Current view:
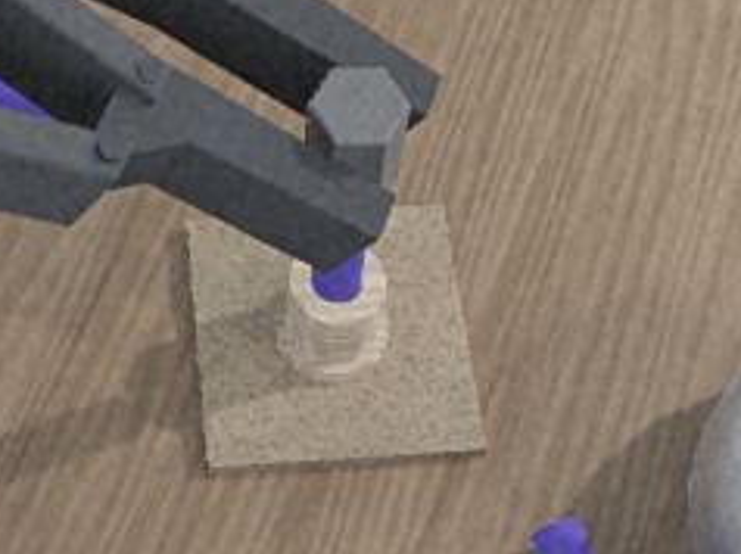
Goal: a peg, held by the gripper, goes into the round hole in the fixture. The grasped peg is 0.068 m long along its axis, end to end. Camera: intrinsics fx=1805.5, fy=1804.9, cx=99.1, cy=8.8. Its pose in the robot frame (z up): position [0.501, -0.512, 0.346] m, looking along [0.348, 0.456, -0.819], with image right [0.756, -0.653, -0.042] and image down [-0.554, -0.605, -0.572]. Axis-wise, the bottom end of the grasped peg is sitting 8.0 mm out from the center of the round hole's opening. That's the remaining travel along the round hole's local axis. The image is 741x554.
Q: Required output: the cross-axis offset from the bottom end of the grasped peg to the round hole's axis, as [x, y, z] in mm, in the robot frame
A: [3.4, 2.1, 0.0]

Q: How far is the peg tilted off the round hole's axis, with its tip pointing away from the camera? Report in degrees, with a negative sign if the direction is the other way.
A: 2.5

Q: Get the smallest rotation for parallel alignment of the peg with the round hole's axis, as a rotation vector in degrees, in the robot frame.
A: [-1, 2, 0]

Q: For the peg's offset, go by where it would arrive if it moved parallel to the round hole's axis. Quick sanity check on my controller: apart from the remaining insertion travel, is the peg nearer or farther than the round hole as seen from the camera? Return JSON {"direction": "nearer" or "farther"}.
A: {"direction": "nearer"}

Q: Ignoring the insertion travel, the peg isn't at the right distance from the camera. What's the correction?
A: Move it farther from the camera.

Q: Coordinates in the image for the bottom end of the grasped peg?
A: (335, 280)

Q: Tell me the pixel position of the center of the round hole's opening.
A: (337, 281)

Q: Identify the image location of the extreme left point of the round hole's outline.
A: (312, 276)

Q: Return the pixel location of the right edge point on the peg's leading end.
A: (360, 284)

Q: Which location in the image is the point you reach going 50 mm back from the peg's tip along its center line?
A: (352, 156)

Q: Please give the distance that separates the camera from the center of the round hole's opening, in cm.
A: 35.8 cm

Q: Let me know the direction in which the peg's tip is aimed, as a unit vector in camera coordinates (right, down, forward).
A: [0.06, 0.54, 0.84]

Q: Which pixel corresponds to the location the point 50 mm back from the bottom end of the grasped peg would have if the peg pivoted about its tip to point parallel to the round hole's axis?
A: (355, 146)
